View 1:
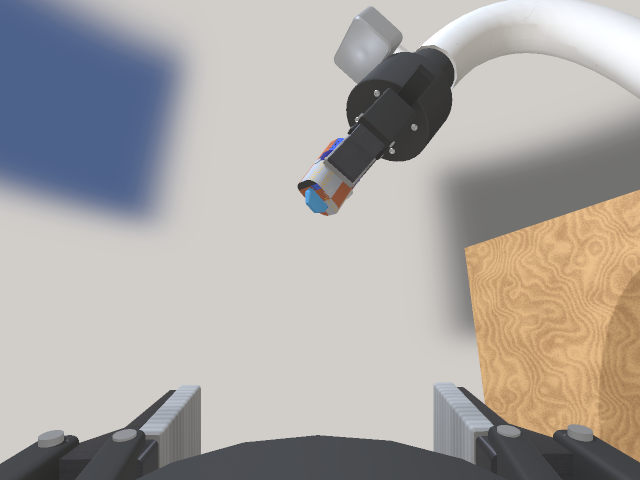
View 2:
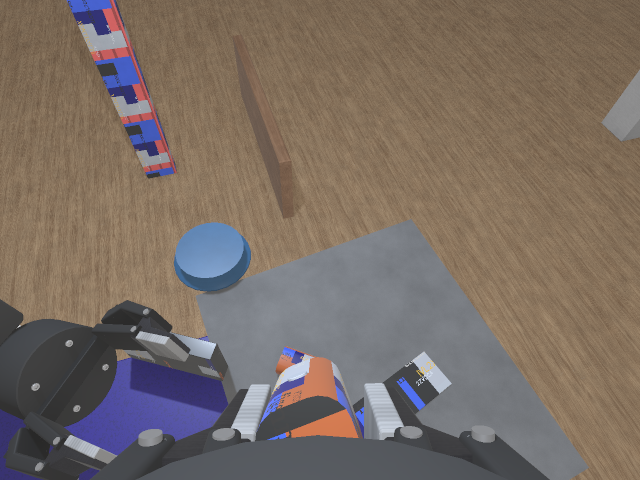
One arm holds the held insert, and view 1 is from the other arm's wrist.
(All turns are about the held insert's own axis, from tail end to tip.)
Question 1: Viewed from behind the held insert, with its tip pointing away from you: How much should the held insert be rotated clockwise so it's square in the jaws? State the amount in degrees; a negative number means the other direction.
+20
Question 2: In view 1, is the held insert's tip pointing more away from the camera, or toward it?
Toward
